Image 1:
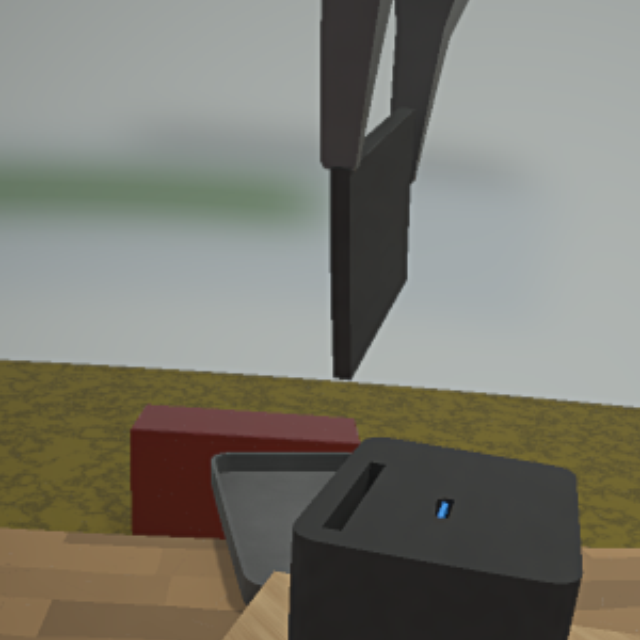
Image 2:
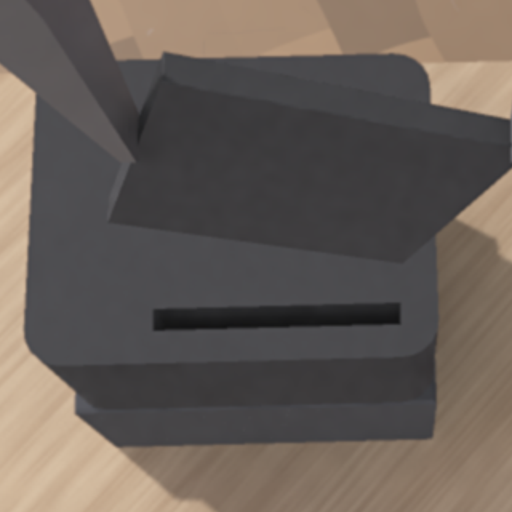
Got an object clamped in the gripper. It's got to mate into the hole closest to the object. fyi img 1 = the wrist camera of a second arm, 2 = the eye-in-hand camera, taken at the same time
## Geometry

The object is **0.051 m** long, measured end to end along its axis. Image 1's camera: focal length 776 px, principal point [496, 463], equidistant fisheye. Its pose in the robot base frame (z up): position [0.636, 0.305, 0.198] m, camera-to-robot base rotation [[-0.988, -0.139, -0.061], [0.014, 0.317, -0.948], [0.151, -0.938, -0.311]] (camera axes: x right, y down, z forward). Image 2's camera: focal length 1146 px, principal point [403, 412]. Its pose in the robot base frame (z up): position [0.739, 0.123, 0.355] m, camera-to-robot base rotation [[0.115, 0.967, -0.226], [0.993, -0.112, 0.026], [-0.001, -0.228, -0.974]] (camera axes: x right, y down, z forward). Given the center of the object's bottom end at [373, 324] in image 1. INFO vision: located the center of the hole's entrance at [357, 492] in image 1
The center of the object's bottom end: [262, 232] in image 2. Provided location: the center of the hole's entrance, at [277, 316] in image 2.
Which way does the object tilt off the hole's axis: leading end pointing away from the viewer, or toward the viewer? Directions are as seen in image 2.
away
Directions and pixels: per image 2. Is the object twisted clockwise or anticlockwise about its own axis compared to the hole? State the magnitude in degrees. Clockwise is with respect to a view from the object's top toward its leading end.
clockwise, 2 degrees
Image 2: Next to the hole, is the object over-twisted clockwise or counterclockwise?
clockwise
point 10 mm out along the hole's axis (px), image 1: [360, 458]
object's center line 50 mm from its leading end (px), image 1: [377, 137]
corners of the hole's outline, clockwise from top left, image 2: [153, 308], [400, 302], [401, 324], [152, 331]
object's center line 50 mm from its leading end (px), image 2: [356, 106]
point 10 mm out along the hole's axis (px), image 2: [271, 301]
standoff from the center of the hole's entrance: 48 mm
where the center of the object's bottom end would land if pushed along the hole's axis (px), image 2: [288, 316]
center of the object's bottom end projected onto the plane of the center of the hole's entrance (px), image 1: [355, 495]
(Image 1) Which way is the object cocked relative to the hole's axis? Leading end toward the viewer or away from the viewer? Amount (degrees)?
away, 21 degrees
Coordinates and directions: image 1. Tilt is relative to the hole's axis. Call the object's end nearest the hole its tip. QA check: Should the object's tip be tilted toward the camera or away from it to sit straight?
The tip should be tilted 21° toward the camera.
